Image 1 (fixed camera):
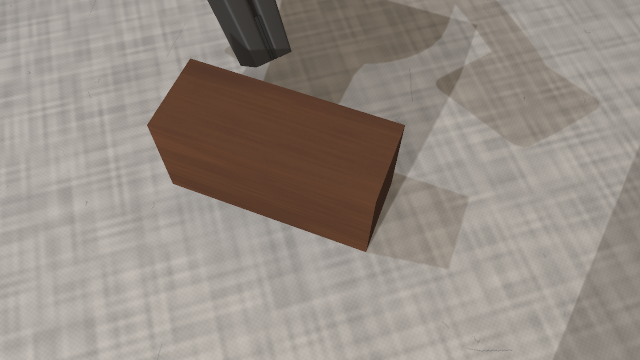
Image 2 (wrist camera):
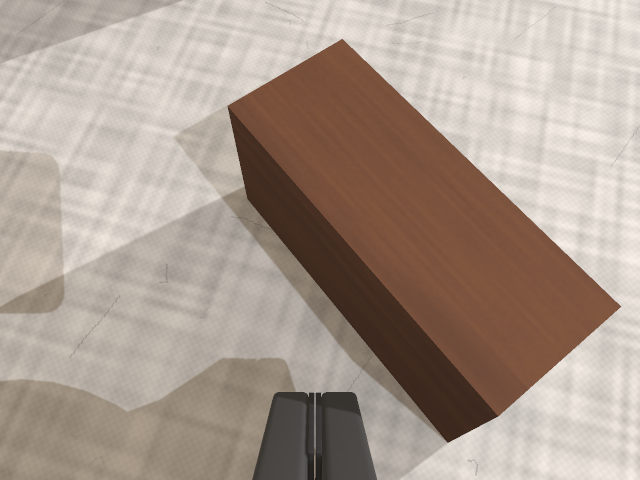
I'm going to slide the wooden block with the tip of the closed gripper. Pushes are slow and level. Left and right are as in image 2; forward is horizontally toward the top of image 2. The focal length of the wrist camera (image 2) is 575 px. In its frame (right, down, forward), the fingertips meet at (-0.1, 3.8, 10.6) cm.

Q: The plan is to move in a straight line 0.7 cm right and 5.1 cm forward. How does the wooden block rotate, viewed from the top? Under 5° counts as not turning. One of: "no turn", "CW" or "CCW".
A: CW
